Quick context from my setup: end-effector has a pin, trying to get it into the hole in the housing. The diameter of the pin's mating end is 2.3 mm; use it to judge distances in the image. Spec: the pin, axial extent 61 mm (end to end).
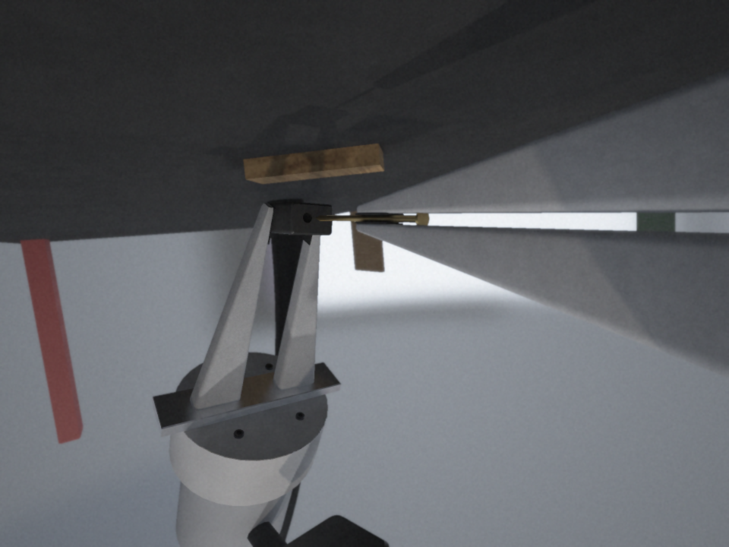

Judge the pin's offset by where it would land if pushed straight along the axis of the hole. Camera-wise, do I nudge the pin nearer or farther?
nearer
